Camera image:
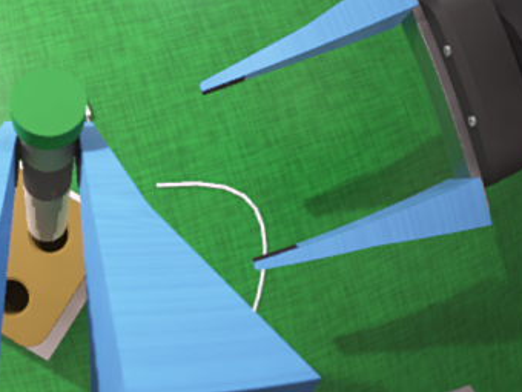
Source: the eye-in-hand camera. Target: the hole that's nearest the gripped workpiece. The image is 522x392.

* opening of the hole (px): [50, 234]
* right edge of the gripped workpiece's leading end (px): [64, 223]
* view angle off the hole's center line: 5.2°

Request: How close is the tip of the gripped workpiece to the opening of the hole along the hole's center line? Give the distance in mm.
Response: Unclear from nearly end-on: probably 35 to 63 mm. A look from the side would settle it.
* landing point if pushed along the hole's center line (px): [53, 230]

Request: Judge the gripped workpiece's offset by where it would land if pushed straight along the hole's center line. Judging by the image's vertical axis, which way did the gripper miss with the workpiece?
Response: Up

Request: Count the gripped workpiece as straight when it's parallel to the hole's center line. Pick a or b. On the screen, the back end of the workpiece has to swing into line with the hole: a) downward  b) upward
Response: a

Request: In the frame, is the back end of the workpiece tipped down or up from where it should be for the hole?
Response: up

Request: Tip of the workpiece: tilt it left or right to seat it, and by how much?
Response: Right by 4.3°

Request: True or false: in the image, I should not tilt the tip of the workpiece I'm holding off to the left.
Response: True
